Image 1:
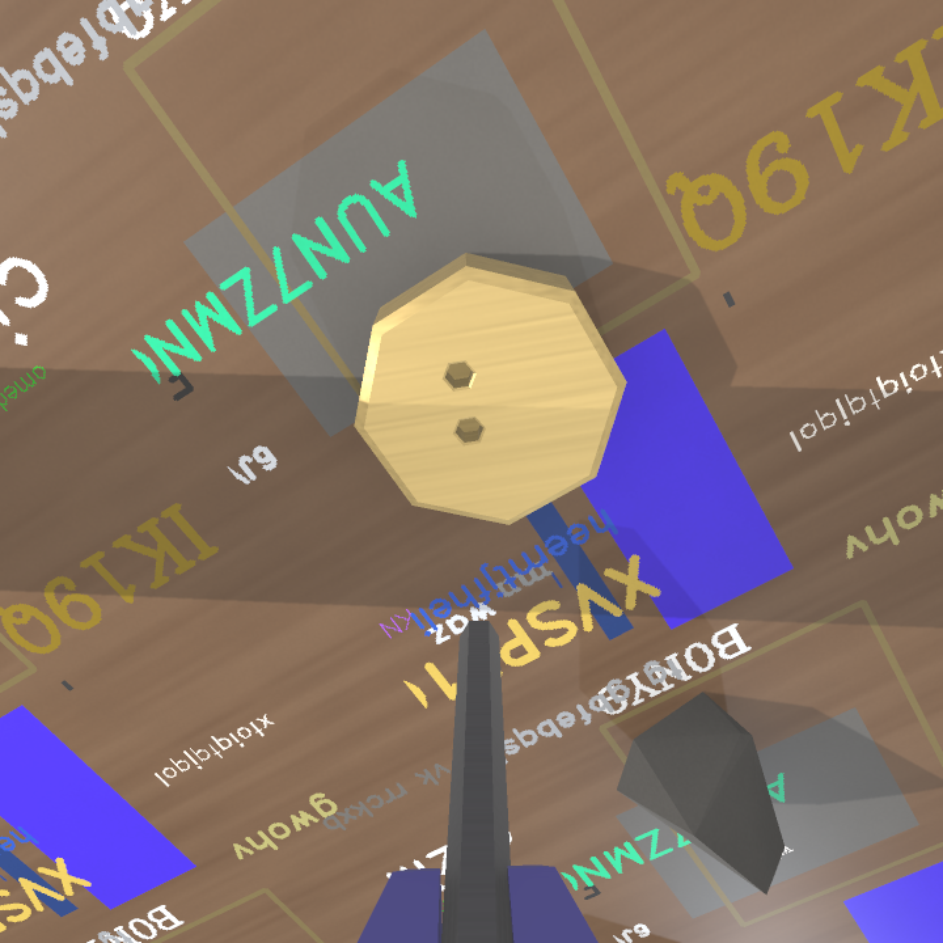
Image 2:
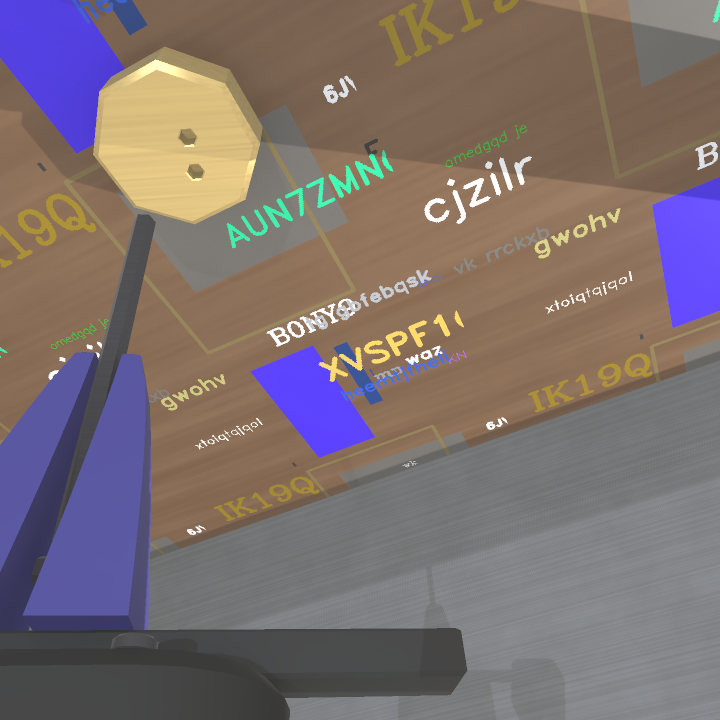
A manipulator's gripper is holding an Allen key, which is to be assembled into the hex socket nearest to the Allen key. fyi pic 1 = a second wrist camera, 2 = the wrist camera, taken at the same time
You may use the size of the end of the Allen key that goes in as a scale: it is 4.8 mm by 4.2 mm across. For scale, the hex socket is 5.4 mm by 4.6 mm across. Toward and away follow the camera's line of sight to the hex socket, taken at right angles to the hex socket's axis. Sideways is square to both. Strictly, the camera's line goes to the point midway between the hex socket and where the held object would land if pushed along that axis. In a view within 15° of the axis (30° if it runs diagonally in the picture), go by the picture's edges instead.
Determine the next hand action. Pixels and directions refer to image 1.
Swing the Allen key's tail end 11° further from the camera, pivoting on its tip. Twist it 8° anticlockwise, as seen from its tail end. Move the Allen key 0.6 mm to the left and 3.3 mm nearer to the camera. Then slide it straight in.
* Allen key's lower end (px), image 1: [479, 635]
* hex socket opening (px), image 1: [469, 431]
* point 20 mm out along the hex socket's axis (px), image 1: [470, 475]
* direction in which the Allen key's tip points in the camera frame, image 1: [0.01, -0.23, 0.97]
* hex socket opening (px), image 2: [187, 137]
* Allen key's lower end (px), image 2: [145, 221]
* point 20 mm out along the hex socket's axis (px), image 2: [177, 164]
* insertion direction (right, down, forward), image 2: [-0.07, -0.64, 0.76]
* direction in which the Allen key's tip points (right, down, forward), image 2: [-0.06, -0.78, 0.63]
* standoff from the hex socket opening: 60.2 mm
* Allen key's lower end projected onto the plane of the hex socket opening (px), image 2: [184, 126]
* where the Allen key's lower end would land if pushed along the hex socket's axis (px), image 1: [472, 447]

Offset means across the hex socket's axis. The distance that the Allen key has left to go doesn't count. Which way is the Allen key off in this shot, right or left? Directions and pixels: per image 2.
It's off to the left.

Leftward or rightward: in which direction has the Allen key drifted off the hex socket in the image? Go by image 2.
Leftward
